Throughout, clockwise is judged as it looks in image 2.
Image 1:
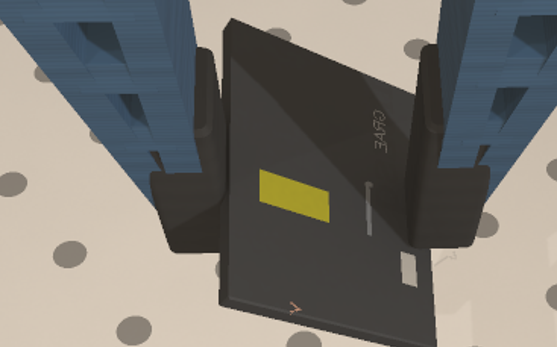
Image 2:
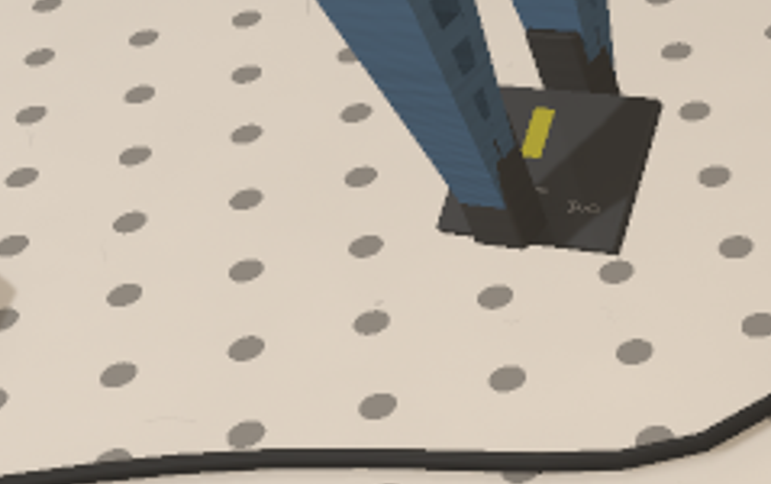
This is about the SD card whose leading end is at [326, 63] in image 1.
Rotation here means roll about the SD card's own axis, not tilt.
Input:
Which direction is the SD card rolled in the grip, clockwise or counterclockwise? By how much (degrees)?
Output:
counterclockwise, 32°
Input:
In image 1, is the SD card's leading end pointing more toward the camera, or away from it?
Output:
away
